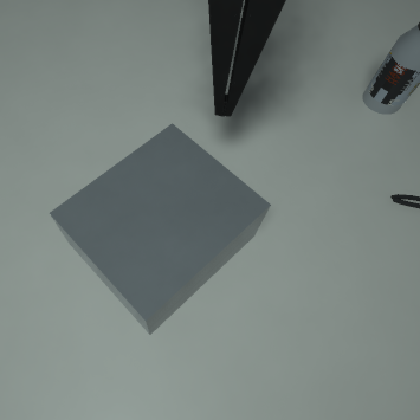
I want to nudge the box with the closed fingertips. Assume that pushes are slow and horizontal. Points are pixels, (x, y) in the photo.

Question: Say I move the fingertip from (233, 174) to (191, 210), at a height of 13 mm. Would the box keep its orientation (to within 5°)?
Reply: Yes
